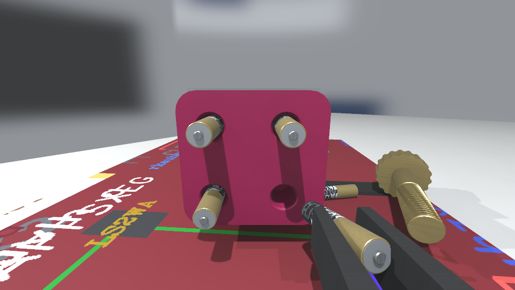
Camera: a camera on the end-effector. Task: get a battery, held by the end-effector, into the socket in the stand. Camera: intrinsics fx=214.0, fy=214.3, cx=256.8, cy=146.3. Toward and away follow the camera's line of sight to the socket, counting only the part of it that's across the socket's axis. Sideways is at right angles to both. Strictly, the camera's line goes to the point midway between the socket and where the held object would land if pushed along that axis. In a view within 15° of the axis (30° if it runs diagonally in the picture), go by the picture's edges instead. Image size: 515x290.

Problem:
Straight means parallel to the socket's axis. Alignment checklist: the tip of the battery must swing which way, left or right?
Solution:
right
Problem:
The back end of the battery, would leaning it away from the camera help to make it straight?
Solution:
Yes
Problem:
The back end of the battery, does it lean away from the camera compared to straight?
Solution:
No
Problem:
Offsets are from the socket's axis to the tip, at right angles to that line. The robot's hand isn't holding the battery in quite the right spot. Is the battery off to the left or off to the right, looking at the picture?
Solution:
It's off to the right.
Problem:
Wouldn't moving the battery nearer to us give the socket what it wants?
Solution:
Yes
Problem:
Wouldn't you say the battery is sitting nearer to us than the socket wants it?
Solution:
No
